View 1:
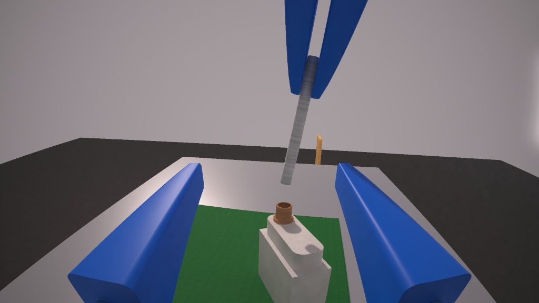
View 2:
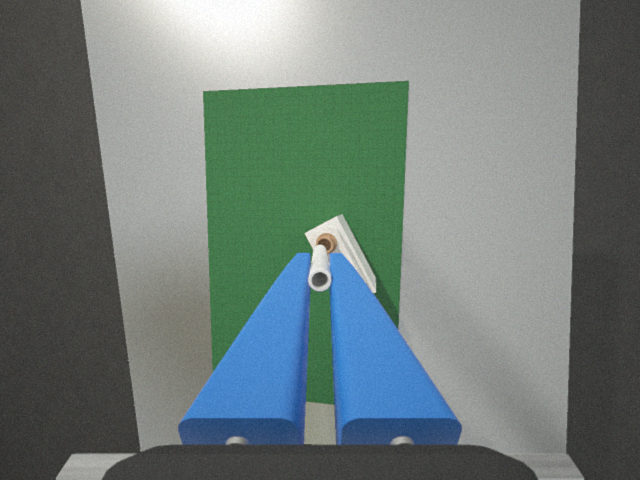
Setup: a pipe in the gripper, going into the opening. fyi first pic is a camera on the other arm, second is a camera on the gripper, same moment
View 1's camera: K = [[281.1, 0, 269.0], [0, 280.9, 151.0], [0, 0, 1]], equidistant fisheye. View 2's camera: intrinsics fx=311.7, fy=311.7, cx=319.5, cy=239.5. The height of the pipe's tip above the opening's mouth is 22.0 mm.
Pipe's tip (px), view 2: [320, 251]
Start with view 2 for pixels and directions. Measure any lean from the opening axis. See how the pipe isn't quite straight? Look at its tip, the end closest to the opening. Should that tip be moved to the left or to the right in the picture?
Right
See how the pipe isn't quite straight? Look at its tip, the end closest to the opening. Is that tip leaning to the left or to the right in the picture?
Left
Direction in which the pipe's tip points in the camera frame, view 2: [0.00, -0.08, 1.00]
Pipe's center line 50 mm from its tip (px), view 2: [320, 259]
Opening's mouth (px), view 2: [324, 245]
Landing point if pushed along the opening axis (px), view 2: [324, 247]
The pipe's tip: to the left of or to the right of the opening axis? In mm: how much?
Right, 0.1 mm
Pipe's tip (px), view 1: [285, 183]
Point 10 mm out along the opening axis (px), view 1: [284, 195]
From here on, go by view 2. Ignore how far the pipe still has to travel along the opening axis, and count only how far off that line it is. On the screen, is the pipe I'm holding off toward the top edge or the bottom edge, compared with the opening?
bottom
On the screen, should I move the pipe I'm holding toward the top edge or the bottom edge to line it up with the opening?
top
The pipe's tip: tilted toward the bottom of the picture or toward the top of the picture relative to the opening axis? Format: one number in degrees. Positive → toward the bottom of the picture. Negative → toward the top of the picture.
3
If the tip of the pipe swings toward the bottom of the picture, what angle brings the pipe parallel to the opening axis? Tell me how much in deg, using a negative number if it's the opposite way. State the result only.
-3
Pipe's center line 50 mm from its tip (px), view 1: [298, 128]
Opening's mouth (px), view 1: [284, 205]
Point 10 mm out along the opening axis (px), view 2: [322, 247]
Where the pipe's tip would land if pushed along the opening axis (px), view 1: [284, 205]
